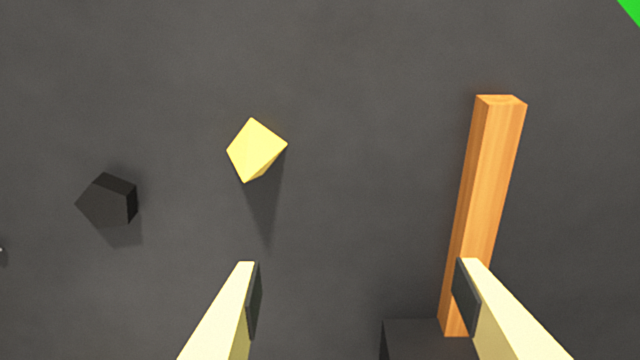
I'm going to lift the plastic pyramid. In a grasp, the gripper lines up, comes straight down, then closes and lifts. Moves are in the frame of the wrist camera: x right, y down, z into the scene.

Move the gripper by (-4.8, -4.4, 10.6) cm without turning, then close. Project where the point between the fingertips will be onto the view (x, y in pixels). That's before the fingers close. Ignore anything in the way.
(261, 160)

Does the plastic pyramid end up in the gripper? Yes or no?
Yes

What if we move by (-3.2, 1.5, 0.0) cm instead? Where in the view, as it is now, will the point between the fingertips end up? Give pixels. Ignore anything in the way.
(261, 320)

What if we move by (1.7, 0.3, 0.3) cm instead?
(404, 283)

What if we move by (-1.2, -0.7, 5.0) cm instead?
(321, 233)

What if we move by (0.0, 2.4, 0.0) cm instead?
(356, 348)

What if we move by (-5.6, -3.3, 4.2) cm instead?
(220, 177)

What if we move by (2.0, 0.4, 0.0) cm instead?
(416, 288)
